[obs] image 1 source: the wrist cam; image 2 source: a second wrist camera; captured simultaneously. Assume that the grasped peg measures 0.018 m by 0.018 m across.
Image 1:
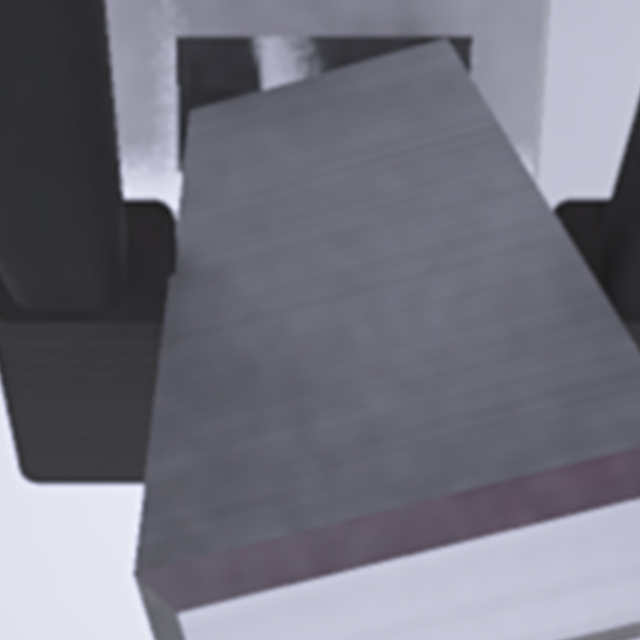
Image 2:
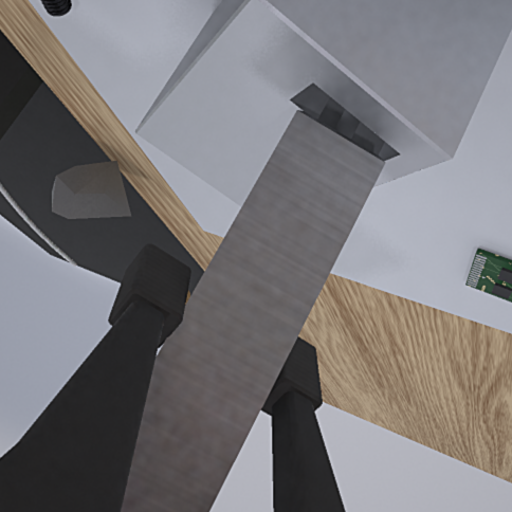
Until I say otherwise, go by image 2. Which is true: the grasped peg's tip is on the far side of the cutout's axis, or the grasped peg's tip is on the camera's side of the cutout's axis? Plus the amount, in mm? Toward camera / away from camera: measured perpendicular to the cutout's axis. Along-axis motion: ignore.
Far side, 1.0 mm

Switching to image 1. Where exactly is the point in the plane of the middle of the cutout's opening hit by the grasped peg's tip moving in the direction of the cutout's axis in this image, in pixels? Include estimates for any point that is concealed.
(345, 197)

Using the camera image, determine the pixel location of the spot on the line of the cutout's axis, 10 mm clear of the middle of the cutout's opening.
(326, 220)

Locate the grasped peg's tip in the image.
(346, 203)

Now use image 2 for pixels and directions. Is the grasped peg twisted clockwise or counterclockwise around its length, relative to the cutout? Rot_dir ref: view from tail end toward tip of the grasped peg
Counterclockwise

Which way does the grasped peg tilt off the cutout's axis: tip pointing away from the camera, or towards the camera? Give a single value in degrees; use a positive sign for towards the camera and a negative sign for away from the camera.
1

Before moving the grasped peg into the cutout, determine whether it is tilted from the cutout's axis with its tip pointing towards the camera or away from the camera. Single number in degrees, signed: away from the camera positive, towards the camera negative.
-1

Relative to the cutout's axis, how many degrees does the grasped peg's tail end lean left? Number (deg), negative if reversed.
0

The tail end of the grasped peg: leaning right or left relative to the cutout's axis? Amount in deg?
0°

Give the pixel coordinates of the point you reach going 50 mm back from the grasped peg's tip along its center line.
(201, 389)

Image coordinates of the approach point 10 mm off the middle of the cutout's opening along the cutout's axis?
(305, 178)

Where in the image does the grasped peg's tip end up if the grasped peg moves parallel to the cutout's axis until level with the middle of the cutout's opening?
(334, 142)

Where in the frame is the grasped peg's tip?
(329, 150)

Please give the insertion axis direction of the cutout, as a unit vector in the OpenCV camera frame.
[0.44, -0.85, 0.31]

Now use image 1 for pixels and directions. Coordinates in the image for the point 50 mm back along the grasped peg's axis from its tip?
(394, 430)

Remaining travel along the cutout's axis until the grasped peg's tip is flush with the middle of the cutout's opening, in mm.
2.1 mm

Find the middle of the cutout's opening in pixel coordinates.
(321, 191)

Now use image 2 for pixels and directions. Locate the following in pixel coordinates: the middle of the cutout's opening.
(328, 135)

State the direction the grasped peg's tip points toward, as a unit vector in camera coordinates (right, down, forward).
[0.44, -0.85, 0.29]

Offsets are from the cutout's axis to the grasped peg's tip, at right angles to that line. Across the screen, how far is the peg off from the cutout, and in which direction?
1.5 mm to the right

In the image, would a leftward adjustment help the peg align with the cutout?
Yes
